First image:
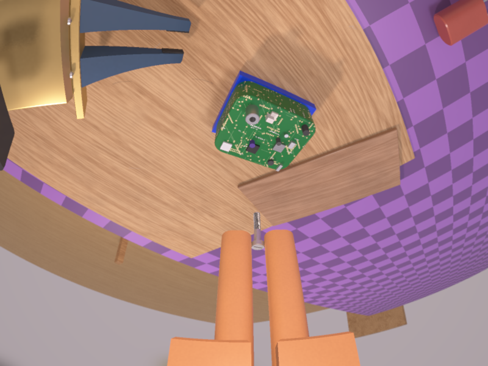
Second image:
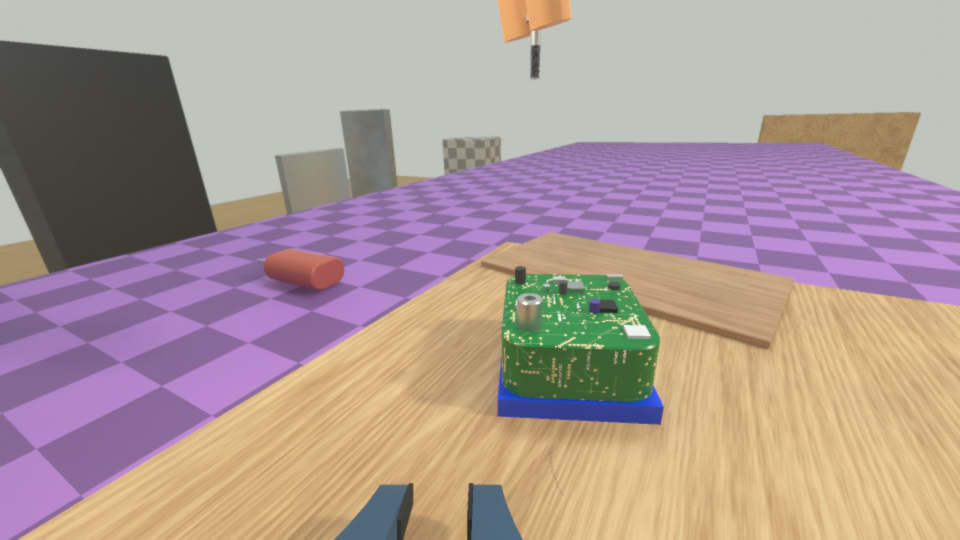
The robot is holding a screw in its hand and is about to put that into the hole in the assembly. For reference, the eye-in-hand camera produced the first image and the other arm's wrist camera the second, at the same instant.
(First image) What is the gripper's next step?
It's lined up and straight, so guide it straight in.
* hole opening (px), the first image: (252, 119)
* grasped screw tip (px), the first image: (256, 213)
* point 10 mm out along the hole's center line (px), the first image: (253, 128)
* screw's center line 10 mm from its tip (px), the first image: (257, 233)
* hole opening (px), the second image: (529, 298)
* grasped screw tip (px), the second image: (534, 78)
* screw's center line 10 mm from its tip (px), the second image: (535, 39)
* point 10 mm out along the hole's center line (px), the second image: (530, 272)
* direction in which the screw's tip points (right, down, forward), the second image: [0.02, 0.93, 0.36]
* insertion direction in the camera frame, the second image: [0.03, 0.93, 0.37]
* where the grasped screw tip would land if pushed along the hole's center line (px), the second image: (530, 298)
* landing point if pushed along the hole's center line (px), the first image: (252, 119)
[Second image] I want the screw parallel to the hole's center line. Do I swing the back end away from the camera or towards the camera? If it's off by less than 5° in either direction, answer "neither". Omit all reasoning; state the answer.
neither
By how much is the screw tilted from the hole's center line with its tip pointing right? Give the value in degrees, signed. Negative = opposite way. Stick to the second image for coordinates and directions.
0
